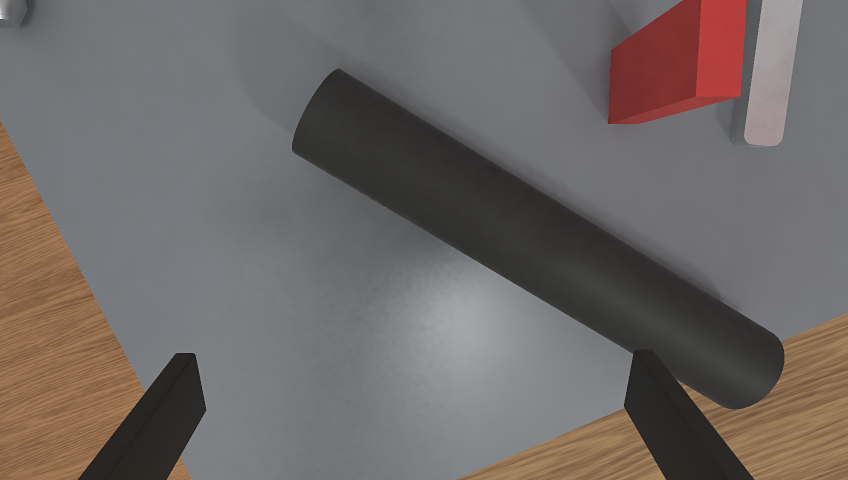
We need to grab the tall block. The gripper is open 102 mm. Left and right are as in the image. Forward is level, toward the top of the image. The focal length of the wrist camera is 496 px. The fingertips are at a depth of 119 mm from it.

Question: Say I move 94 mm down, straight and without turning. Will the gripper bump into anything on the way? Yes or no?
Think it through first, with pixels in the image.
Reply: Path of the gripper's tip: (416, 379) to (416, 293)
Height above the table: 114 mm to 20 mm
After 80 mm, a finger hits the rod at (554, 283).
Answer: Yes

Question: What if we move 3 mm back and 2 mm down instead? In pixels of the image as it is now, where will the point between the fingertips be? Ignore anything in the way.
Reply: (416, 387)

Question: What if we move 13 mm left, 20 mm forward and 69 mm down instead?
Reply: (381, 255)

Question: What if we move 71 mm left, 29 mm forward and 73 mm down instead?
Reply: (228, 230)

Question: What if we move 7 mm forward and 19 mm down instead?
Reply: (416, 326)
